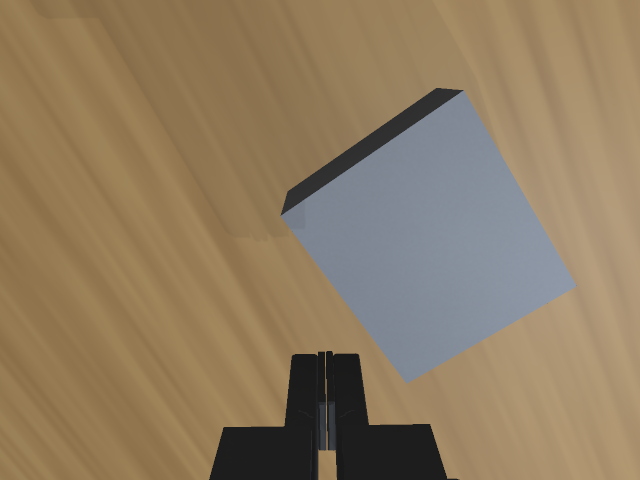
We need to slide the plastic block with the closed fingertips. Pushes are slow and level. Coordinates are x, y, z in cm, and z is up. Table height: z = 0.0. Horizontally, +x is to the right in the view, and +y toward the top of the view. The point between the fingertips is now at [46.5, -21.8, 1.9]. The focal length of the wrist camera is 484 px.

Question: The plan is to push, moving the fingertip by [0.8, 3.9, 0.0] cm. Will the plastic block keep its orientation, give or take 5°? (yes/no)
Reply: no
